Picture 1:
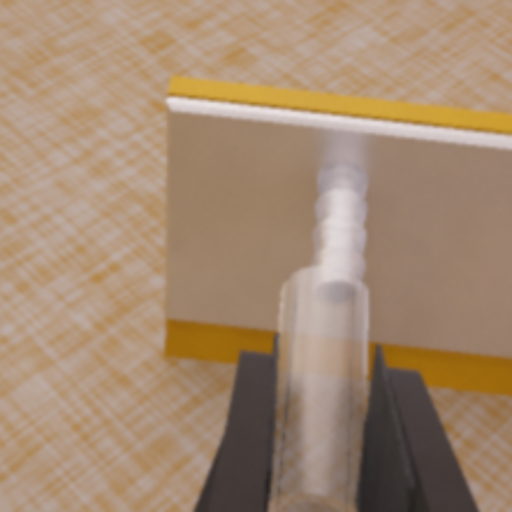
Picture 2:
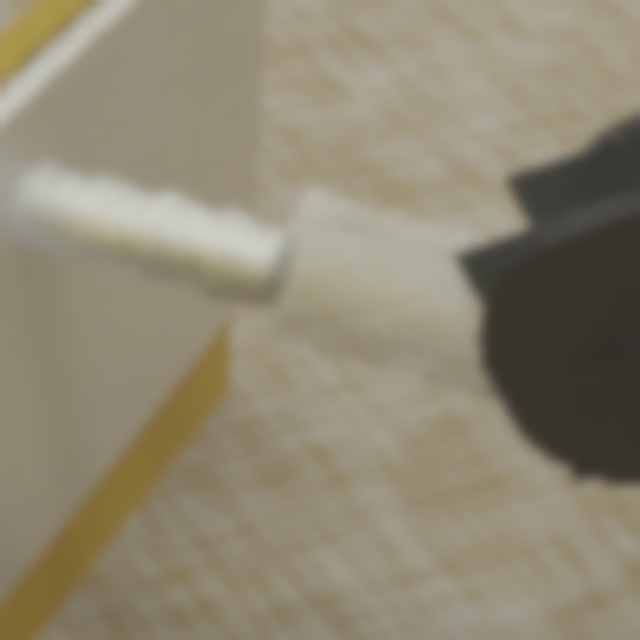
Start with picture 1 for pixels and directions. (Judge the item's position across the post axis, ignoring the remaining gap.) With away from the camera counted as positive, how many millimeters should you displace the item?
2.7 mm
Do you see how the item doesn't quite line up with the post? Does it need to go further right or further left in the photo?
It needs to go further right.
